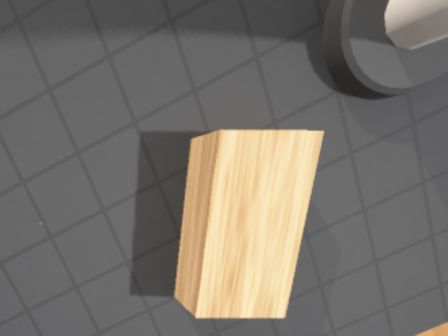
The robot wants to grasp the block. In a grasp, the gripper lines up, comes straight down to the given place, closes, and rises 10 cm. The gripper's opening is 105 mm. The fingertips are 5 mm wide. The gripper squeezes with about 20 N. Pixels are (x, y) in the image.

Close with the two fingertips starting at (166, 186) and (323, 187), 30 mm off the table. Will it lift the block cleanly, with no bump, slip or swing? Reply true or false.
true
